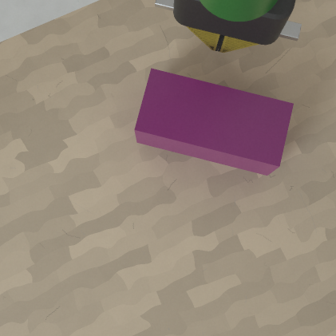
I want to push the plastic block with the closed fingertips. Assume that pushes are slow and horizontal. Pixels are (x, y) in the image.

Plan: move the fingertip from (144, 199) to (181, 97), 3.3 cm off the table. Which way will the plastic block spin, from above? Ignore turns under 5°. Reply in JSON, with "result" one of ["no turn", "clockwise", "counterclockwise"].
{"result": "clockwise"}
